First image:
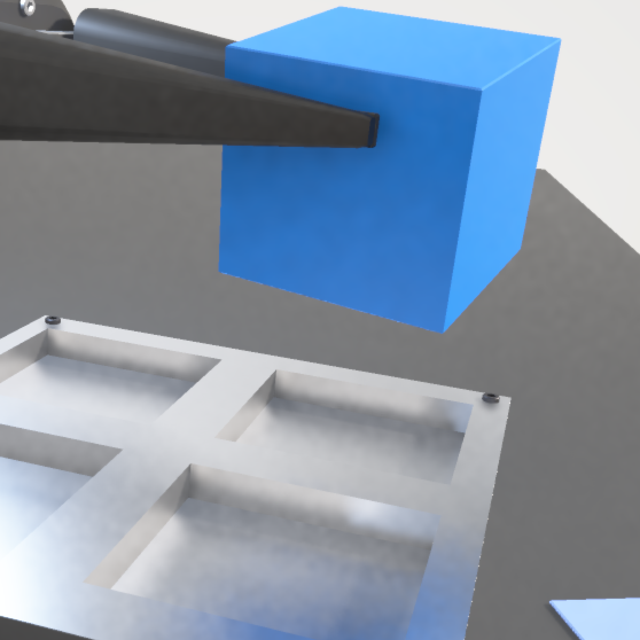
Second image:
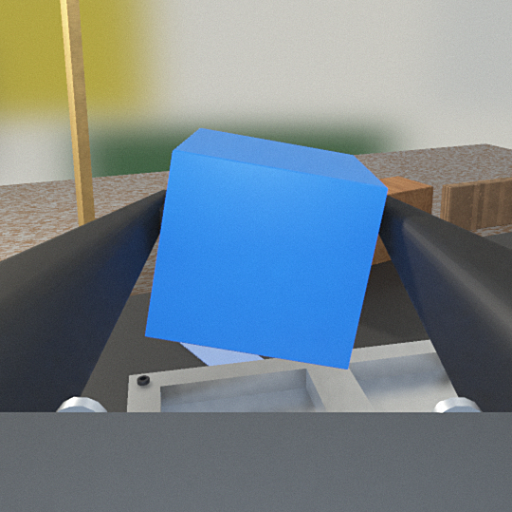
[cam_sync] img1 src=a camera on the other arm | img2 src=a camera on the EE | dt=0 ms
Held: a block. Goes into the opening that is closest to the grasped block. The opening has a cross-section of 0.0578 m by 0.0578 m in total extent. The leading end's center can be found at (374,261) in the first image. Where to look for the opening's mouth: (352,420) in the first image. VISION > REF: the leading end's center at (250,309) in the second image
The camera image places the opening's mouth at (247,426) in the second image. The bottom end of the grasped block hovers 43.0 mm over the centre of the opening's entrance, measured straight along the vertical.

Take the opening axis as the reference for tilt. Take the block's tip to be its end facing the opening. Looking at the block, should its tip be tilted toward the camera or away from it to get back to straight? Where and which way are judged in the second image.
away

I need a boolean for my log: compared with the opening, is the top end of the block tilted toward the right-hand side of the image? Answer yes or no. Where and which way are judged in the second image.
yes

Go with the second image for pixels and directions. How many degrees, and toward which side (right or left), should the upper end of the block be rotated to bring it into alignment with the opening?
10° to the left

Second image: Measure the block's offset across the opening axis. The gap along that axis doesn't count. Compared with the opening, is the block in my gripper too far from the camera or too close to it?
It's too far from the camera.

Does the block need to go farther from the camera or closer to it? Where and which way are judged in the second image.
Closer to the camera, by 0.6 mm.

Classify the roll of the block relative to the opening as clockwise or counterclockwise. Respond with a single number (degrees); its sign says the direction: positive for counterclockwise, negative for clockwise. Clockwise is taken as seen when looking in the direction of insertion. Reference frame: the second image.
-12

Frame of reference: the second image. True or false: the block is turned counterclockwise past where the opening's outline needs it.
False
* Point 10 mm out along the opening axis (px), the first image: (357,384)
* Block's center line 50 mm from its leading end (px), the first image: (399,51)
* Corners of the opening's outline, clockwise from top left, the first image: (276,369), (473,404), (450,485), (214,437)
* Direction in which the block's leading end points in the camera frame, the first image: [-0.04, 0.85, 0.53]
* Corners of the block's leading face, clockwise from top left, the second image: (178,265), (325,290), (347,370), (144,337)
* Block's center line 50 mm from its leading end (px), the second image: (277,159)
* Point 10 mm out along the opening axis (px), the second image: (247,400)
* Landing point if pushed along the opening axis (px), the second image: (250,425)
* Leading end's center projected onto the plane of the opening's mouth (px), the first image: (353,421)

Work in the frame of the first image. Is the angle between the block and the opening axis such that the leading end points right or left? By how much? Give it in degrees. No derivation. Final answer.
Right, 1 degree

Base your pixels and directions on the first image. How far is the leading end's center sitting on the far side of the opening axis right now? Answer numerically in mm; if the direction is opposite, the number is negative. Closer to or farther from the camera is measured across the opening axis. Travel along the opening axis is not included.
-1.2

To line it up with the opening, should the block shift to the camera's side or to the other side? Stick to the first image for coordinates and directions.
the other side
